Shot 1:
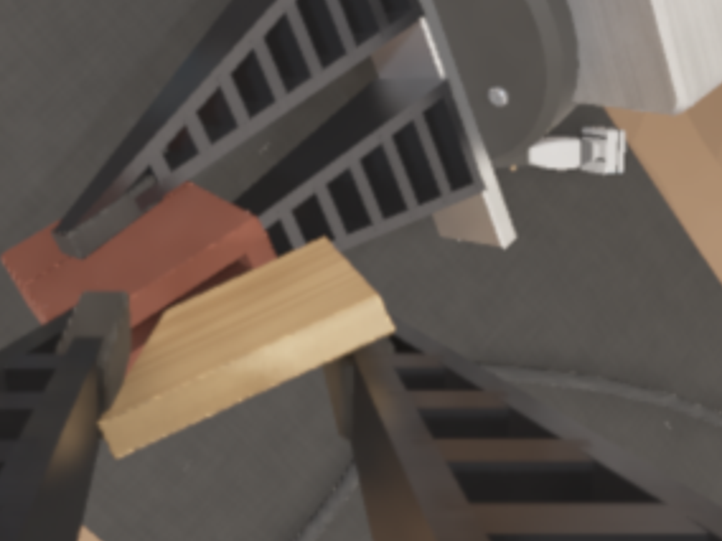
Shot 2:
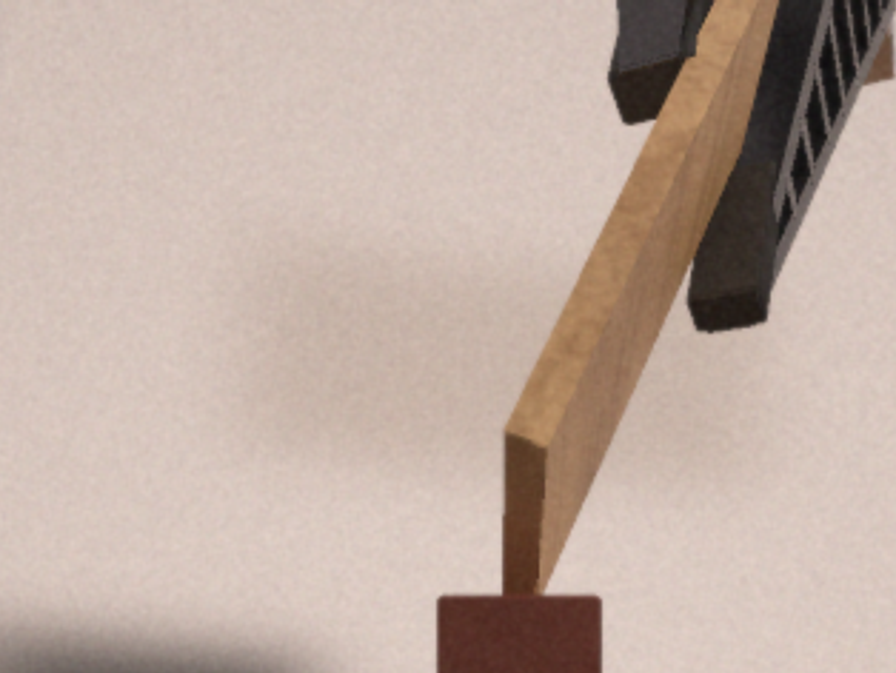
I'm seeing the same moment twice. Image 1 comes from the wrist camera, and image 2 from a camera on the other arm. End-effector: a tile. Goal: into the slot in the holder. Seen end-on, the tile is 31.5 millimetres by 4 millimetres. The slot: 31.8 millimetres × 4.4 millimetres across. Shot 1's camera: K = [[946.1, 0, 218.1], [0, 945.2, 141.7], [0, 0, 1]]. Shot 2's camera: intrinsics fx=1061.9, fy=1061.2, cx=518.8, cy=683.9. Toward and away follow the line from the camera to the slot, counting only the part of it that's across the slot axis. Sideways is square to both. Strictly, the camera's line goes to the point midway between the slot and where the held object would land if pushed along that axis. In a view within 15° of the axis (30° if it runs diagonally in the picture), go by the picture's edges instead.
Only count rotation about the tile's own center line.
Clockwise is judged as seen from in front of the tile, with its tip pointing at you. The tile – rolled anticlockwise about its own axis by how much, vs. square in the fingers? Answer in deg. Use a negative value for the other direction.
-25.0

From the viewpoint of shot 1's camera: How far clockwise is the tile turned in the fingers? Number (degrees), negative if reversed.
-25.0
